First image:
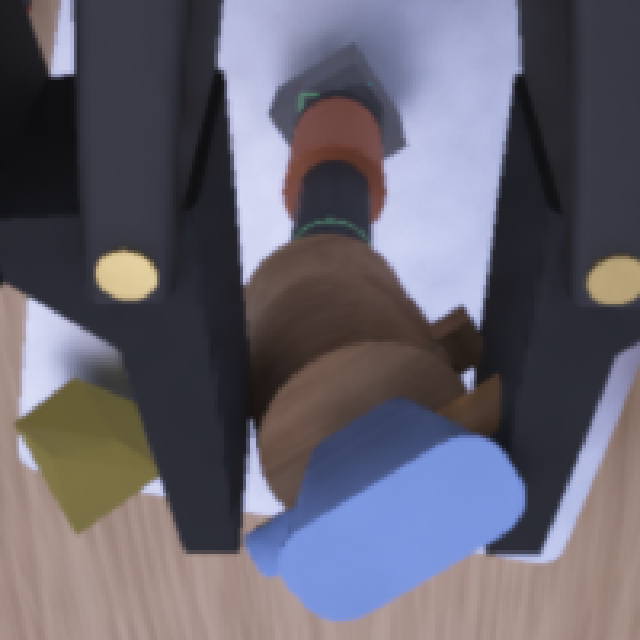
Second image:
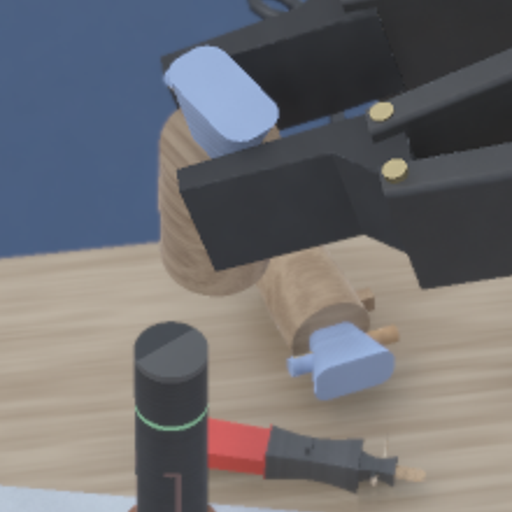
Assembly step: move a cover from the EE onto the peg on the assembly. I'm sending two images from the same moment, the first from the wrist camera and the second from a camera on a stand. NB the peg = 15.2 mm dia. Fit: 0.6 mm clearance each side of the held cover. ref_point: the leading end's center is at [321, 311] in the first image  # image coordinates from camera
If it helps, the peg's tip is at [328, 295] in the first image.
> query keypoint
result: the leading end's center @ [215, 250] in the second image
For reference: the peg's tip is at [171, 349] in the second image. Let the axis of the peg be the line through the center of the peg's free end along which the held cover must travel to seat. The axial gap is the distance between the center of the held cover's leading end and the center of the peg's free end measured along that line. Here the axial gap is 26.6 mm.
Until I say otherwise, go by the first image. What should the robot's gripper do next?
Swing the cover's back end 10° left, pivoting on its leading end. Move the cover 0.9 mm right and 8.9 mm away from the camera. Then push it straight on.
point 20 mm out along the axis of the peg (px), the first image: [326, 349]
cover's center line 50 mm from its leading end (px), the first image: [402, 532]
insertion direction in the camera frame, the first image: [0.00, -0.53, 0.85]
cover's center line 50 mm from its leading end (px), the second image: [223, 93]
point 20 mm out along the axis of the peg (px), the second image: [170, 279]
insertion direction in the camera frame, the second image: [0.00, 0.82, 0.58]
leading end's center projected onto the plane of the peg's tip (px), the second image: [214, 344]
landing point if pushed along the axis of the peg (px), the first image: [326, 243]
